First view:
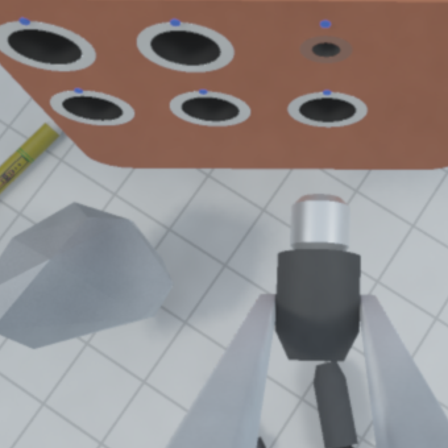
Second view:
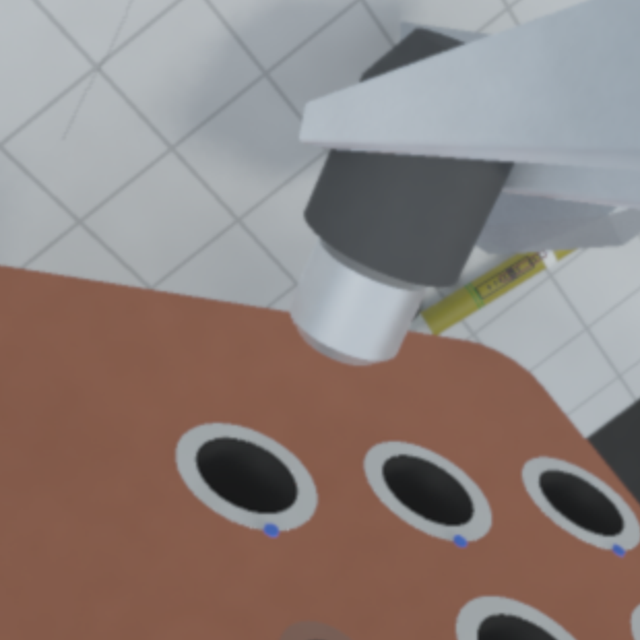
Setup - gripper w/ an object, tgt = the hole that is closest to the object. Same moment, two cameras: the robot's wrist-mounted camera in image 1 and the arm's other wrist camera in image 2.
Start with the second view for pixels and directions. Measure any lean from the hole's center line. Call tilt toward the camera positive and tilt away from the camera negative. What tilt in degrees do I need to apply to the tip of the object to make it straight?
-4°
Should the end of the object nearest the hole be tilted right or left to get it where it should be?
left
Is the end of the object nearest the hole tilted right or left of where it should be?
right
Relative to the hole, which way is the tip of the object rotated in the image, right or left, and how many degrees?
Right, 2 degrees
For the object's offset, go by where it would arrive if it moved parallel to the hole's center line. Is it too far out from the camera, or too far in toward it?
Too far in toward the camera, 2 mm.
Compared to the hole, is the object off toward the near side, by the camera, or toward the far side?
Toward the near side, 2 mm.
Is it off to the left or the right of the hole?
right
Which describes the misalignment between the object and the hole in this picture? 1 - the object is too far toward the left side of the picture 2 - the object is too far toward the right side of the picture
2
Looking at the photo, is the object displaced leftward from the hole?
No
